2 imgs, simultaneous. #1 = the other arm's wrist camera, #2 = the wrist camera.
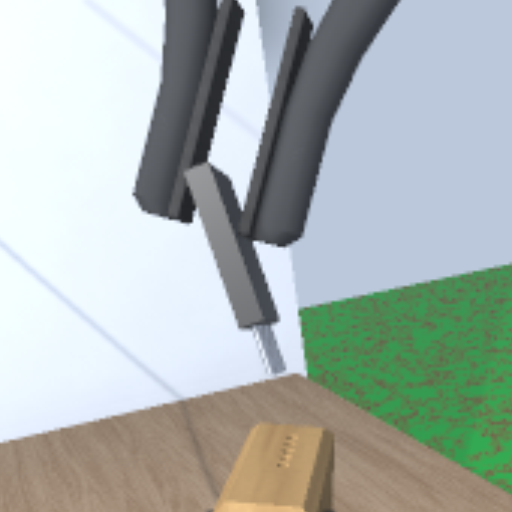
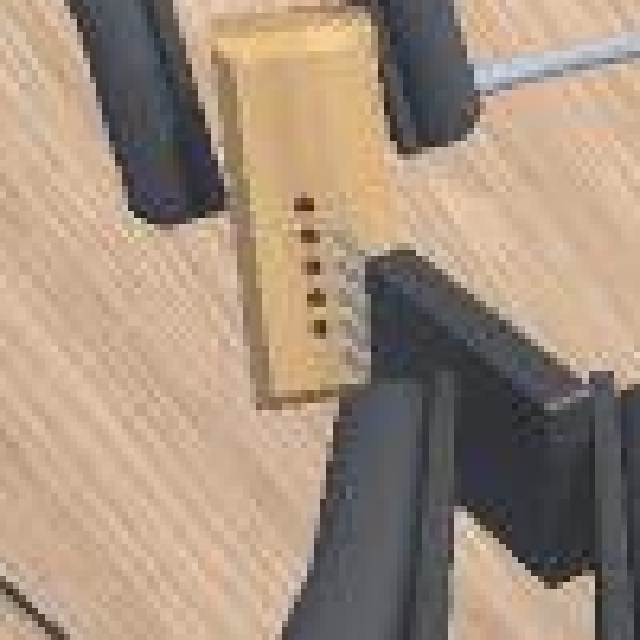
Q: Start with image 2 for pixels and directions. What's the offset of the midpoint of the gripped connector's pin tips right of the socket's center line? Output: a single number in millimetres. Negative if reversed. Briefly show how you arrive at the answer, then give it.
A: Tip at (341, 294), socket at (311, 269)
Gap along the axis ≈ 11.8 mm
Pushed straight in, it lands at (328, 255)
Its miss has a component of 20.4 px right
Scale that way ≈ 12.6 px/mm
Offset = 20.4 / 12.6 = 1.6 mm
Answer: 1.6

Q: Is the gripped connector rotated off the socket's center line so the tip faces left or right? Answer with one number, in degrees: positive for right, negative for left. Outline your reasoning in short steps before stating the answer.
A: Tip at (341, 294)
20 mm back along its center line: (487, 419)
If it were straight, that would be at (367, 377)
The difference has a component of 105.5 px right
At about 15.39 px/mm, that's 105.5 / 15.39 = 6.9 mm
Its back end leans asin(6.9 / 20) = 20° that way, so its tip points left
Answer: -20

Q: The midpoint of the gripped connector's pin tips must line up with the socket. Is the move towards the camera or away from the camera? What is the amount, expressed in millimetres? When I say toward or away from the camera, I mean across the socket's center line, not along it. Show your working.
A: Image 2: tip at (341, 294), socket at (311, 269)
Image 1: tip at (278, 373), socket at (287, 450)
Let g be the gap along the axis, d the offset away from image 2's camera, and s the offset to the right in image 2
s ≈ 1.6 mm
In image 2 it looks 2.4 mm out along the axis: 0.26 g + 0.97 d - 0.02 s = 2.4
In image 1 it looks 10.5 mm out along the axis: 0.92 g + 0.39 d - 0.02 s = 10.5
Solving: g = 11.7 mm, d = -0.6 mm
Answer: away, 0.6 mm

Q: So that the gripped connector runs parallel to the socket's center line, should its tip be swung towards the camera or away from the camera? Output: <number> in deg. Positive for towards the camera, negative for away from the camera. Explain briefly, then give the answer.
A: Tip at (341, 294)
20 mm back along its center line: (487, 419)
If it were straight, that would be at (367, 377)
The difference has a component of 89.0 px away from the camera
At about 14.74 px/mm, that's 89.0 / 14.74 = 6.0 mm
Its back end leans asin(6.0 / 20) = 17° that way, so its tip points towards the camera
Answer: -17

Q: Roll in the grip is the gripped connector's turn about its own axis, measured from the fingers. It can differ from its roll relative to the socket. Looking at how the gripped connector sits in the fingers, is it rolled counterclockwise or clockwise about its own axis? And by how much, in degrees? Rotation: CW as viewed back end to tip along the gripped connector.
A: counterclockwise, 3°

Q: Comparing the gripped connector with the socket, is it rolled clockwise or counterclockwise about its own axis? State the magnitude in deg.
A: counterclockwise, 2°

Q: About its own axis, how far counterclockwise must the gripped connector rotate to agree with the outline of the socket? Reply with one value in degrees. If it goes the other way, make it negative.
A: -2
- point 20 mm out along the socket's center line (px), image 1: (290, 315)
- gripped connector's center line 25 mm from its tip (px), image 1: (218, 204)
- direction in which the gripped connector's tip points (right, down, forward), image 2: [-0.55, -0.27, 0.79]
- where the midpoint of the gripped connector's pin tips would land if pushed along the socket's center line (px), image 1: (276, 452)

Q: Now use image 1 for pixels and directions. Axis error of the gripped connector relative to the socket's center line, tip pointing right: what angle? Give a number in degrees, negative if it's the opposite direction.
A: 21

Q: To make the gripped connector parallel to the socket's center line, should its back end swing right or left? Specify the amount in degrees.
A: right, 21°

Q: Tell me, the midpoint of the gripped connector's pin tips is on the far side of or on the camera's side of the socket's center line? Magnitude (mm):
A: camera's side, 0.7 mm

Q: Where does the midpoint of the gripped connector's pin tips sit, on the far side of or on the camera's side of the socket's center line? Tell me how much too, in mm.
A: camera's side, 0.7 mm
